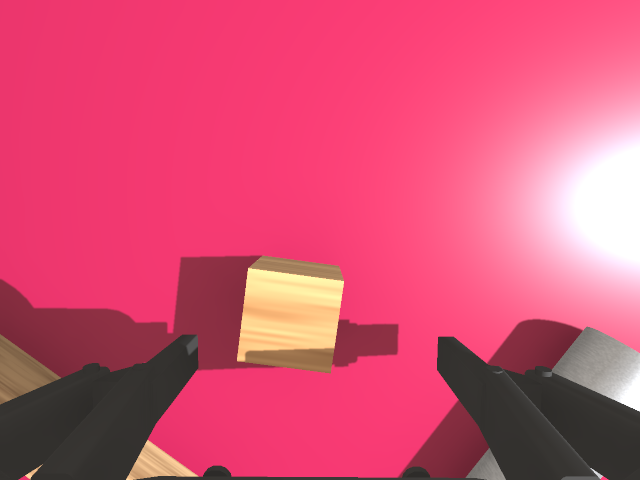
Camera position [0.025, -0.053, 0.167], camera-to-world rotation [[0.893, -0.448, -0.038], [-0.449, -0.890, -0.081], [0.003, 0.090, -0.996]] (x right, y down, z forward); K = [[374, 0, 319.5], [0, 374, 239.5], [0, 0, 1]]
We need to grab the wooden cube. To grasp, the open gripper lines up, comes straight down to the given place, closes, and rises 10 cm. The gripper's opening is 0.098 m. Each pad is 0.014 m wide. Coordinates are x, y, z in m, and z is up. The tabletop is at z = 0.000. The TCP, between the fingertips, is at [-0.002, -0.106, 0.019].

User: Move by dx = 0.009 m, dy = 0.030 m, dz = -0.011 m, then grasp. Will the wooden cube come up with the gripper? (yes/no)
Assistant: yes
